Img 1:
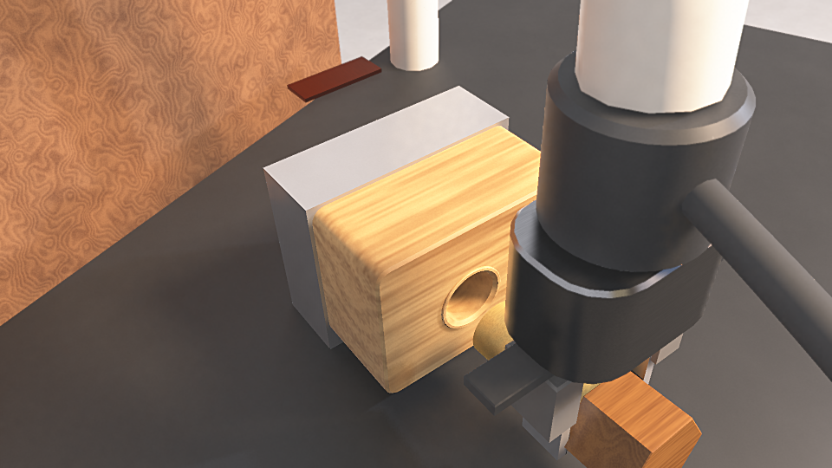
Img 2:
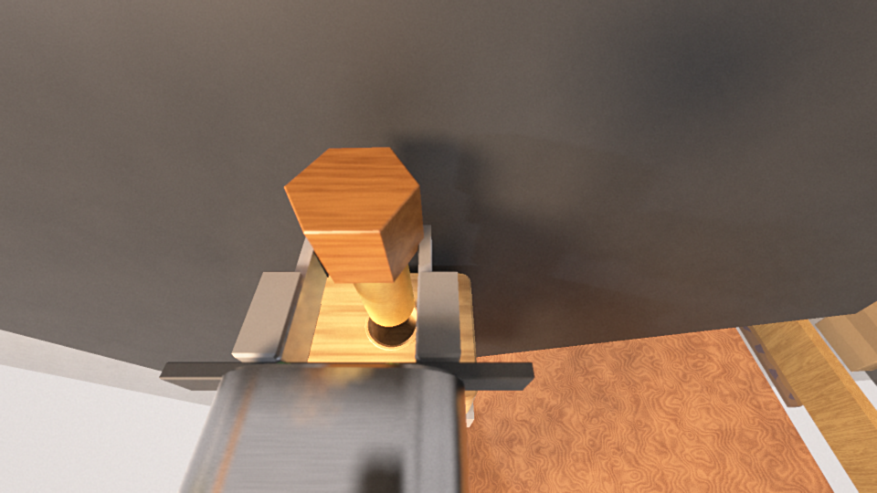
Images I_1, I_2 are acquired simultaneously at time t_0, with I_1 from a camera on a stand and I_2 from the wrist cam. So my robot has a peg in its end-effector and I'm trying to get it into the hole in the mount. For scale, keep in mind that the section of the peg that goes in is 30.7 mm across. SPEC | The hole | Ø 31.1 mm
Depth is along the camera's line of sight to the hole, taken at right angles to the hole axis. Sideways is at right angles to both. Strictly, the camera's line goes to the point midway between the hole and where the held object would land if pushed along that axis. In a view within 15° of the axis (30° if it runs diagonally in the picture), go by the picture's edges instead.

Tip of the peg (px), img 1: [495, 326]
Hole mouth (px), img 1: [472, 298]
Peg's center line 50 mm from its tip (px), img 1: [568, 386]
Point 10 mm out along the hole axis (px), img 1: [485, 310]
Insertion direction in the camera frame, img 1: [-0.59, -0.52, 0.62]
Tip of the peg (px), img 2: [390, 303]
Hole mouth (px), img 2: [393, 322]
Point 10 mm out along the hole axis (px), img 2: [391, 315]
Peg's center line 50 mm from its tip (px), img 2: [377, 262]
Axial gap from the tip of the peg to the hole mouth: 18.8 mm
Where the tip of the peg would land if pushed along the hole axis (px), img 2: [394, 316]
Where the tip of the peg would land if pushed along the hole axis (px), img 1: [472, 304]
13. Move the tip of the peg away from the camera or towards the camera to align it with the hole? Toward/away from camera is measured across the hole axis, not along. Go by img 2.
Towards
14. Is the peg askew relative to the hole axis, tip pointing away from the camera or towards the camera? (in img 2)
Away
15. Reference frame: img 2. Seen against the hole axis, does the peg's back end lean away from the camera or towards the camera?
Towards
